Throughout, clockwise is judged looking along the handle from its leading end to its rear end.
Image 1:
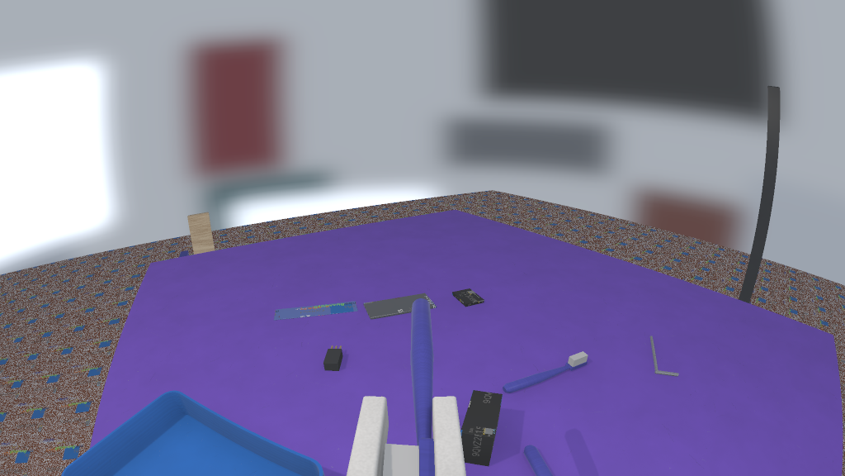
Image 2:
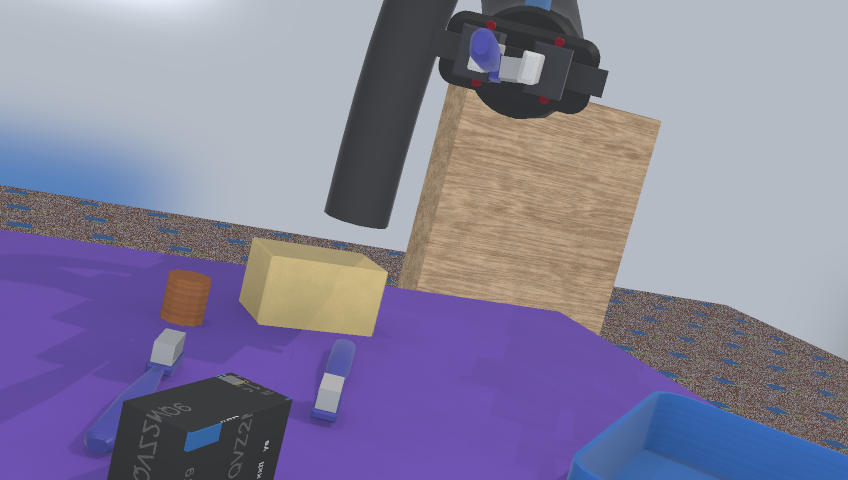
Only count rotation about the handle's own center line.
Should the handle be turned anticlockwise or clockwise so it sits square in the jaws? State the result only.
Clockwise
